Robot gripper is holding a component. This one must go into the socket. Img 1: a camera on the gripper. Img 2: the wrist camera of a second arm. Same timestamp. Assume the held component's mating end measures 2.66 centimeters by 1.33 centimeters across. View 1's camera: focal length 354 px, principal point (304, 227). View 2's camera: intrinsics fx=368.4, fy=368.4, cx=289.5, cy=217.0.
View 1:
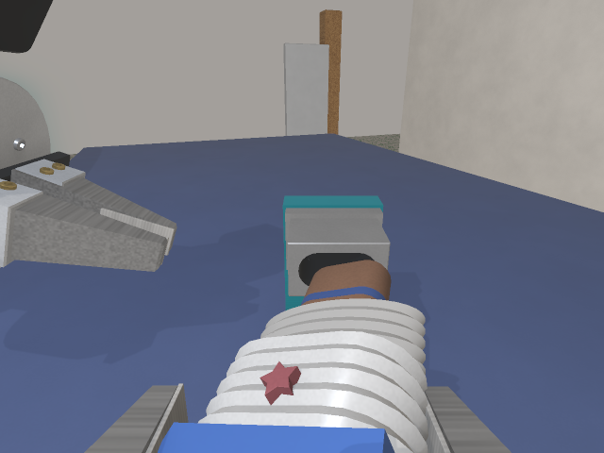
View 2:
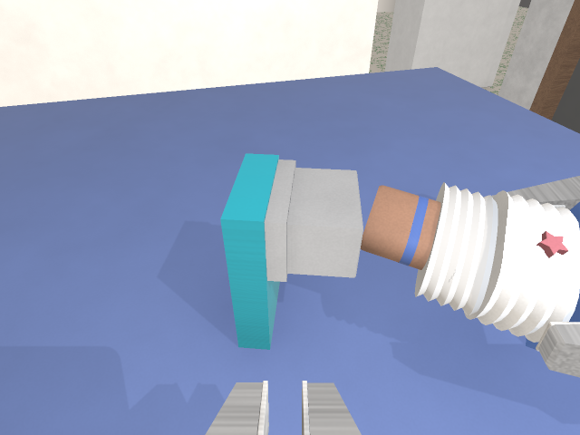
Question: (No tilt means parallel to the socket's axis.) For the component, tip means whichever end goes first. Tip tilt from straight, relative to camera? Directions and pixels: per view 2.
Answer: 9° away from the camera.
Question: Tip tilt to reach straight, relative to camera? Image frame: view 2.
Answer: 9° toward the camera.
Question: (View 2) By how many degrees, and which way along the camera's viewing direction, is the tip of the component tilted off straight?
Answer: 9° away from the camera
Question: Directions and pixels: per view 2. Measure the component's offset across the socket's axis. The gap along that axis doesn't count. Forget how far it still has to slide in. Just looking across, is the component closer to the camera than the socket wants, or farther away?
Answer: farther away
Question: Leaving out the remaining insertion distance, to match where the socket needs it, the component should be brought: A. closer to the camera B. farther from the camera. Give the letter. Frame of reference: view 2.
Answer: A
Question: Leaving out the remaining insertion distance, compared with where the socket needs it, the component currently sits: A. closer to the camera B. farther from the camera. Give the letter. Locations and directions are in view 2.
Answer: B
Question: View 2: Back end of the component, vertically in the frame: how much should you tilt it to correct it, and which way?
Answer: 15°, up
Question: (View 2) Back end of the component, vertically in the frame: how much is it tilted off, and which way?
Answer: 15°, down
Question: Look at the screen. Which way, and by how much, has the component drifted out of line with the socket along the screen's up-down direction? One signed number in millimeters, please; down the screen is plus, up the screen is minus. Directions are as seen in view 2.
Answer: -2.1 mm
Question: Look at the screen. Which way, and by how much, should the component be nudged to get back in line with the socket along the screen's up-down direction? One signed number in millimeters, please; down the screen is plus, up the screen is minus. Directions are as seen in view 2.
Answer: +2.1 mm
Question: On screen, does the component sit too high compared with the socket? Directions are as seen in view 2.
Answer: Yes
